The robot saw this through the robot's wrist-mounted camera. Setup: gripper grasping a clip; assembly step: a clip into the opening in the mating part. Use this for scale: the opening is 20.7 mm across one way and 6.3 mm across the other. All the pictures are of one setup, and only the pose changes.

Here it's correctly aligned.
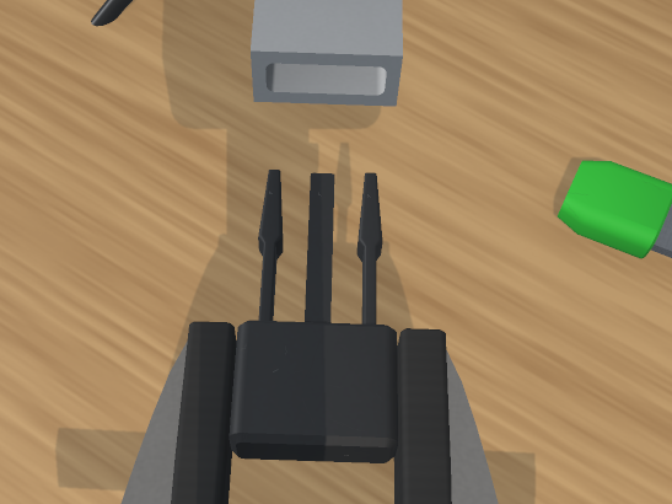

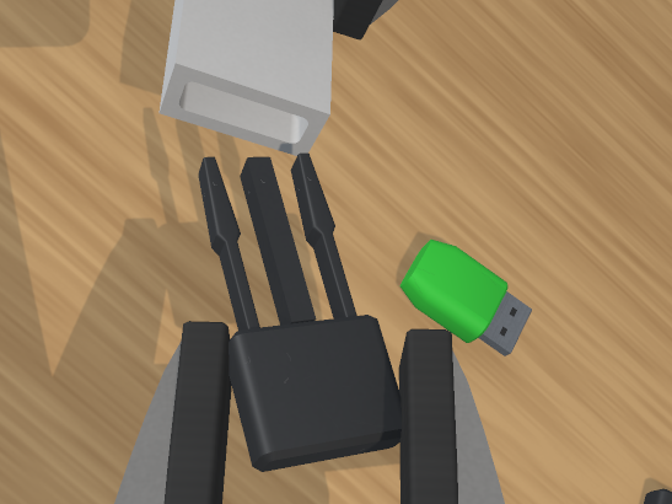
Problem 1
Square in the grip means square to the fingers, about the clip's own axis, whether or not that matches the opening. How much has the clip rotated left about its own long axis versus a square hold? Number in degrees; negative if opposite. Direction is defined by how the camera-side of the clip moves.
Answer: -18
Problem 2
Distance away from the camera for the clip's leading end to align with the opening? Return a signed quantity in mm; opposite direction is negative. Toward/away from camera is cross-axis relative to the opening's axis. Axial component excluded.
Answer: +0.9
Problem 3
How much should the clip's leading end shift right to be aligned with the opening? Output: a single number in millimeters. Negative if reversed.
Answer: -2.2
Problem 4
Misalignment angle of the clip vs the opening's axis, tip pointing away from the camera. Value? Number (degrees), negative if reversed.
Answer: -8

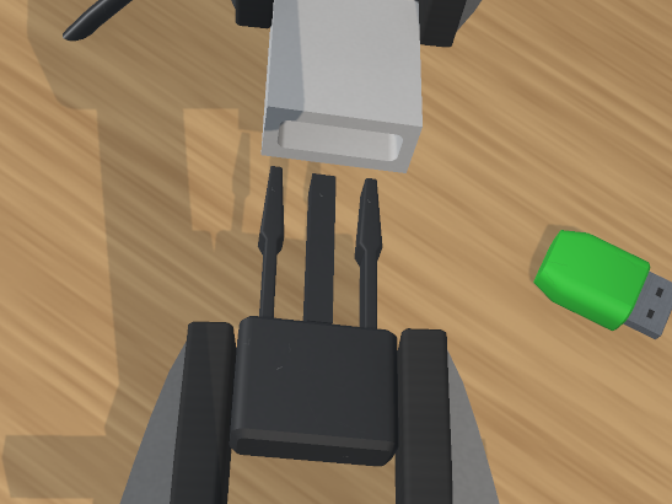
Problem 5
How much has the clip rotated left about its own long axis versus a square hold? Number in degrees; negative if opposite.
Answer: -8
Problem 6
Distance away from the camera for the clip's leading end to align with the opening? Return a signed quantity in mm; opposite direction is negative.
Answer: +0.4
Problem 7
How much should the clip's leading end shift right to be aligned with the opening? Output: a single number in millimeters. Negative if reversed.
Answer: +2.8
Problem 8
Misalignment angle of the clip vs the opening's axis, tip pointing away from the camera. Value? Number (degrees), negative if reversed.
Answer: 0

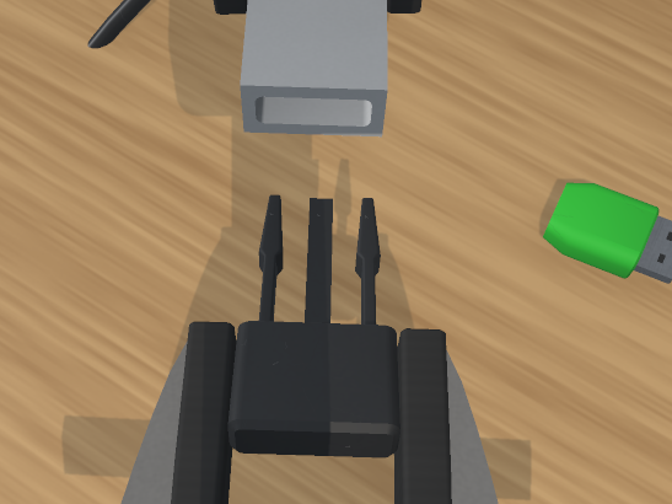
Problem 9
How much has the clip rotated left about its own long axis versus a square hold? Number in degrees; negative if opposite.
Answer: 0
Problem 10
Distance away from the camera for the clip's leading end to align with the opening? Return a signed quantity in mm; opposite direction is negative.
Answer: +0.3
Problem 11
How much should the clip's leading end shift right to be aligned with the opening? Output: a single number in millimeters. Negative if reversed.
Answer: -2.0
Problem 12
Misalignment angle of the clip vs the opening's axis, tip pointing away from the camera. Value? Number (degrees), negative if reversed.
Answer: +11

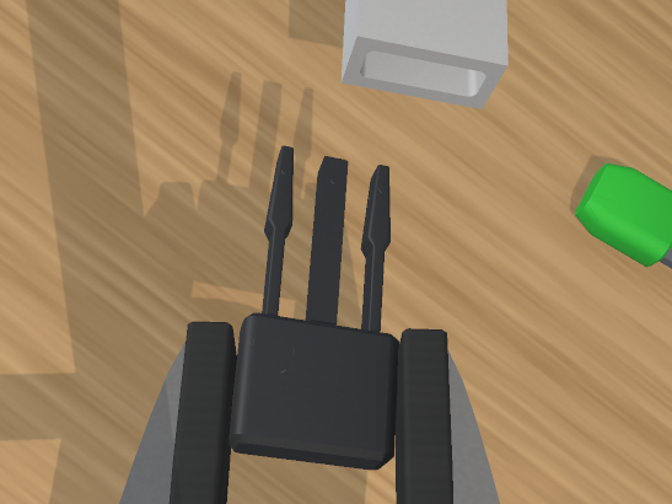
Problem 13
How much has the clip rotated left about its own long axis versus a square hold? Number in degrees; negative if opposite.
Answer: -12
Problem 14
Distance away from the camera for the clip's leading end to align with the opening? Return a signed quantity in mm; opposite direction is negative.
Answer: +3.1
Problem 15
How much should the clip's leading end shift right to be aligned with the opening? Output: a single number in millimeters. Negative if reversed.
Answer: +14.1
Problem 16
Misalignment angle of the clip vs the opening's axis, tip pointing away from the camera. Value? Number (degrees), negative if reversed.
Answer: -1

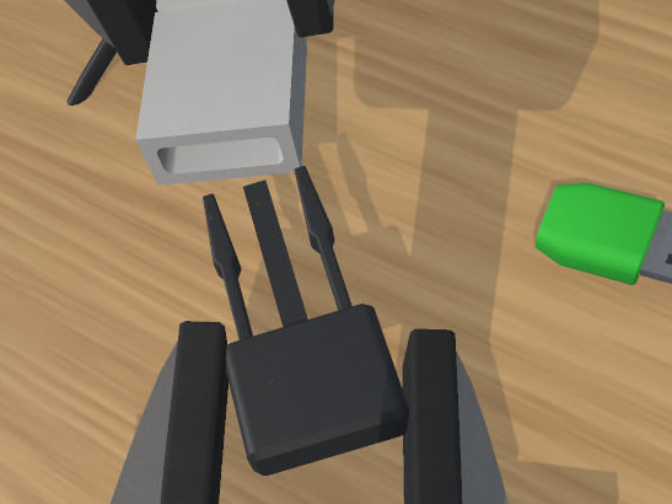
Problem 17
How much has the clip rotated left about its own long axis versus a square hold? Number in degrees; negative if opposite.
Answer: +9
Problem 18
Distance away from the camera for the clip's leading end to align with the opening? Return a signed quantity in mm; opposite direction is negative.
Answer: +1.1
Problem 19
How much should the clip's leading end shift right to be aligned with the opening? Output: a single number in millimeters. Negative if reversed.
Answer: -6.5
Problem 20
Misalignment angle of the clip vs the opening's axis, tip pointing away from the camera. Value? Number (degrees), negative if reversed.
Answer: +5

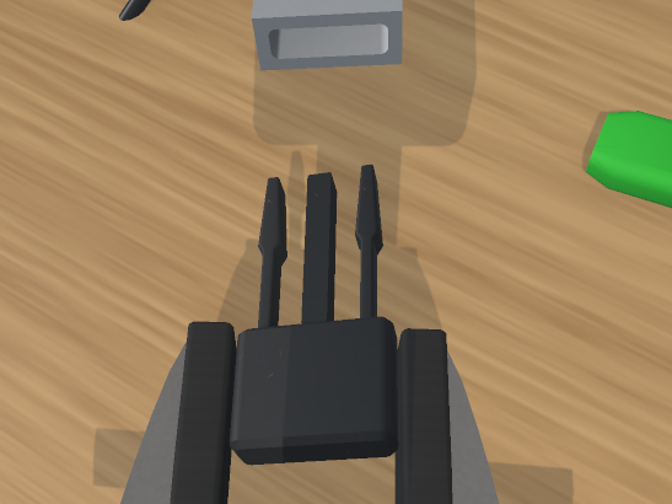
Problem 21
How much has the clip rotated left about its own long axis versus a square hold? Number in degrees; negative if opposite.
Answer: +14
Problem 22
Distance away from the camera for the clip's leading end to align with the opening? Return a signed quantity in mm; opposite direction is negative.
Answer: -1.8
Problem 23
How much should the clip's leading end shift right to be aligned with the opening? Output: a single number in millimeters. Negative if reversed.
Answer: +0.2
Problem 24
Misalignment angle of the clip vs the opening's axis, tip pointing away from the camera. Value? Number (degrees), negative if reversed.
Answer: 0
